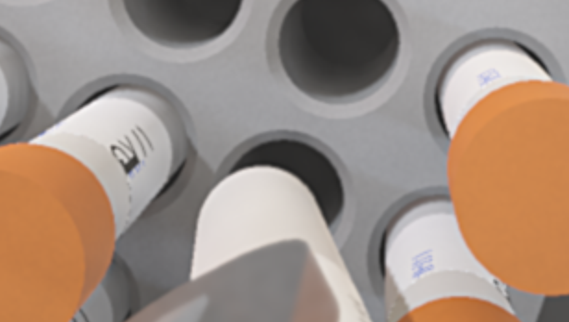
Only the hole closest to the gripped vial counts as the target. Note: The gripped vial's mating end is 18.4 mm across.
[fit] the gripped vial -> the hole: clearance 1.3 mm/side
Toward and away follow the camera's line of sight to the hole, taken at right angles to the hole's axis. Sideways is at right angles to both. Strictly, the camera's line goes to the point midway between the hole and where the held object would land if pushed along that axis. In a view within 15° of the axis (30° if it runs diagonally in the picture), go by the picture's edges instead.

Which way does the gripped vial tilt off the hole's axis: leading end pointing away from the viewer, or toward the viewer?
Away

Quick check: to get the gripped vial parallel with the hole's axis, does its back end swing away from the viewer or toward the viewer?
Away

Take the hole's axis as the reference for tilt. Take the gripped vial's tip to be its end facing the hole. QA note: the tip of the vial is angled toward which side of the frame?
Left
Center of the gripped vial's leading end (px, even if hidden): (259, 228)
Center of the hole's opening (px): (282, 203)
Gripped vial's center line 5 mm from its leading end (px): (260, 235)
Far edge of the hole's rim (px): (259, 261)
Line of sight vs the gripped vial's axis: 11°
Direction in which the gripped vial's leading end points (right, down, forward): [-0.17, 0.10, 0.98]
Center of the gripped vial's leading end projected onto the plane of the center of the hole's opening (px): (273, 194)
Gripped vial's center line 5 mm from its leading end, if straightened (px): (255, 238)
